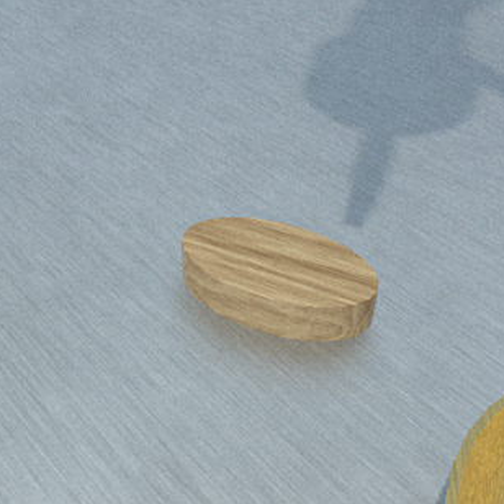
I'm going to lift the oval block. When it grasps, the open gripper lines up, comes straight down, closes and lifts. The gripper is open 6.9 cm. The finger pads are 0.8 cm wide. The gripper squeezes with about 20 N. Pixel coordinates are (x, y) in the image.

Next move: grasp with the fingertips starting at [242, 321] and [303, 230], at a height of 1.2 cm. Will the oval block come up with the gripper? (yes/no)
yes
